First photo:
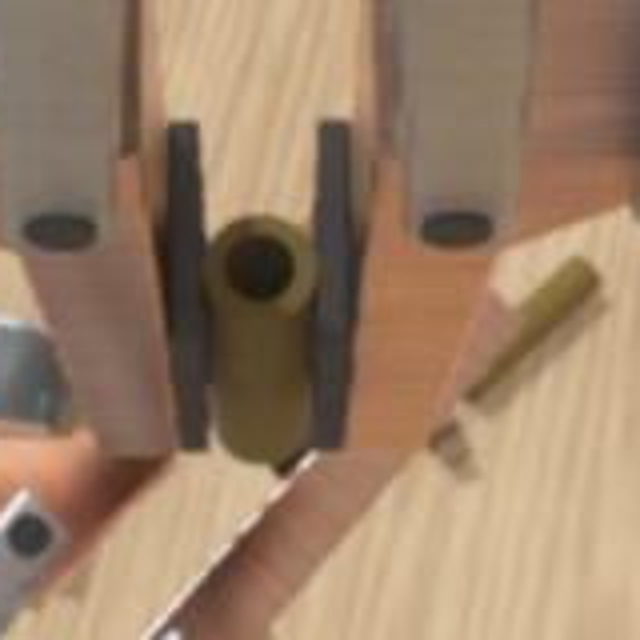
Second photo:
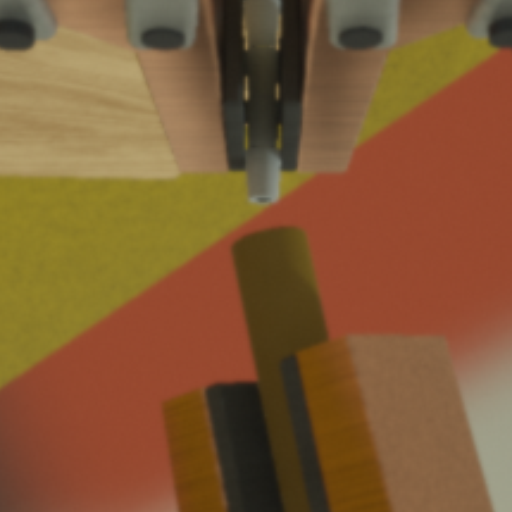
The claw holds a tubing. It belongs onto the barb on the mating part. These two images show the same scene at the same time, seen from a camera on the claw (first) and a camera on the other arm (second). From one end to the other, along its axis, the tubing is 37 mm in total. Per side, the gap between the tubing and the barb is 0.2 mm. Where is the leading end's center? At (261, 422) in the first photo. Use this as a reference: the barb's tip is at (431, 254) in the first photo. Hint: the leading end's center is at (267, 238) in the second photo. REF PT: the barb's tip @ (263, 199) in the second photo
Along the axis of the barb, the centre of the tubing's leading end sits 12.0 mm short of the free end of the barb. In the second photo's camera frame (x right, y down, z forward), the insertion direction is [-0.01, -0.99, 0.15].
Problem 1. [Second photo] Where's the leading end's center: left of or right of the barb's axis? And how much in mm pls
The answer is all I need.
Right, 0.6 mm
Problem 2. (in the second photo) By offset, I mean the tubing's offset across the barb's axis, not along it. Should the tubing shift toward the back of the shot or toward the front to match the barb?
Toward the back
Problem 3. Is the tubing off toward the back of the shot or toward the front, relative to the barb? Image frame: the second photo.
Toward the front
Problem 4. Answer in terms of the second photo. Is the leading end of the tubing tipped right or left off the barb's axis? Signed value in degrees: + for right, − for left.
-11
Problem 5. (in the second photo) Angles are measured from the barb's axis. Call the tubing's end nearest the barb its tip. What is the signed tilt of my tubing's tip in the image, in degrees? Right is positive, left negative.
-11°
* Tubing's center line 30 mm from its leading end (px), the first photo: (259, 301)
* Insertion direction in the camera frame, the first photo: [-0.20, 0.13, 0.97]
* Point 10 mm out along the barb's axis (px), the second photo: (263, 270)
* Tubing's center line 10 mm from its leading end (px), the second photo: (285, 322)
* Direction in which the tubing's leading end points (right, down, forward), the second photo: [-0.20, -0.96, 0.21]
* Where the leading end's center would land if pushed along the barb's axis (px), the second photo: (267, 137)
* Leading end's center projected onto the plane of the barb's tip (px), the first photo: (239, 450)
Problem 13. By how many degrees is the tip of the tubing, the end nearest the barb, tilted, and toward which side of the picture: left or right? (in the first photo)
11° to the right
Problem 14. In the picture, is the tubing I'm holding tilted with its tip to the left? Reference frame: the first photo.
No
